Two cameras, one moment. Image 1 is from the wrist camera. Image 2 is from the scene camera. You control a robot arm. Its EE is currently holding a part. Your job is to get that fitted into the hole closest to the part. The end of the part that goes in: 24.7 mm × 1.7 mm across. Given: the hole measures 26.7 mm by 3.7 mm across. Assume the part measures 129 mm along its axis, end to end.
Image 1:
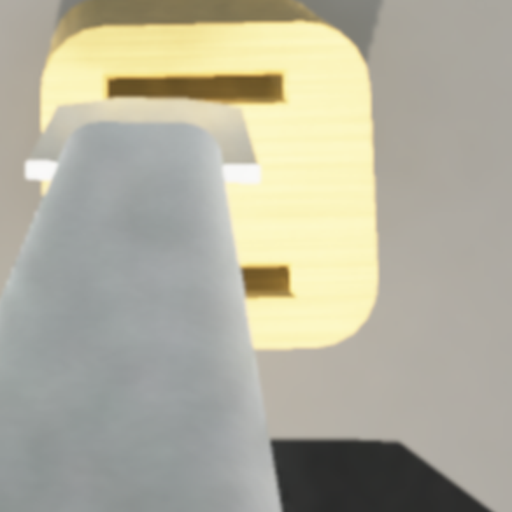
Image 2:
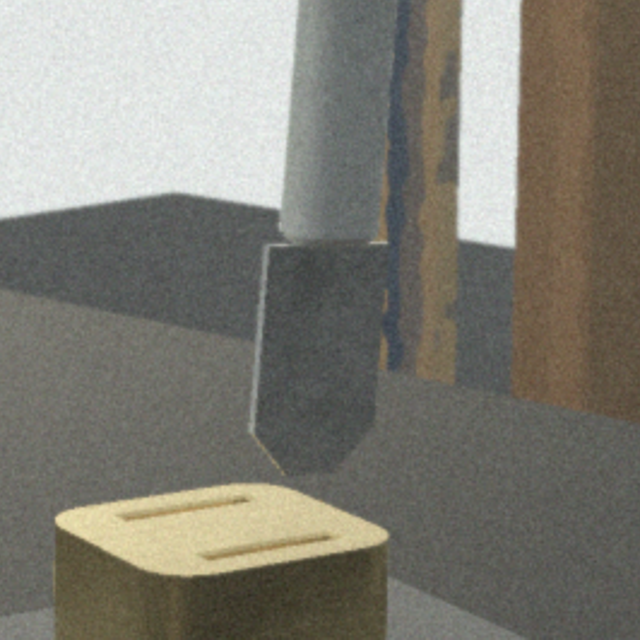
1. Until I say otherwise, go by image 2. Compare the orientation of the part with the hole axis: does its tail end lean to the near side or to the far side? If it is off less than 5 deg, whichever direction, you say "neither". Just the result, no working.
neither
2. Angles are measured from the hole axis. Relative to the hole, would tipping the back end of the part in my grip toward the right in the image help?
No
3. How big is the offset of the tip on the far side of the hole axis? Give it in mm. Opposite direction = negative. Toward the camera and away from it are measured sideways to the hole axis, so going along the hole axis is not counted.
+3.3
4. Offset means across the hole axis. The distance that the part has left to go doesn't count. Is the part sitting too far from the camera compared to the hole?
Yes
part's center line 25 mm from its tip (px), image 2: [320, 333]
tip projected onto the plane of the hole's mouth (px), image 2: [307, 540]
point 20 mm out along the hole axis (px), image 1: [207, 118]
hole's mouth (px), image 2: [269, 545]
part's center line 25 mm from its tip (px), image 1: [146, 140]
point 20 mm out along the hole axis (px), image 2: [271, 432]
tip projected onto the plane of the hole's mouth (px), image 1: [147, 84]
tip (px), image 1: [150, 101]
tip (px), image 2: [308, 474]
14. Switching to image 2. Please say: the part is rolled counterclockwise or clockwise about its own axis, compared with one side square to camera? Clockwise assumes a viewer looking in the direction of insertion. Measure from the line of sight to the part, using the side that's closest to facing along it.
counterclockwise
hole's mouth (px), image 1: [195, 88]
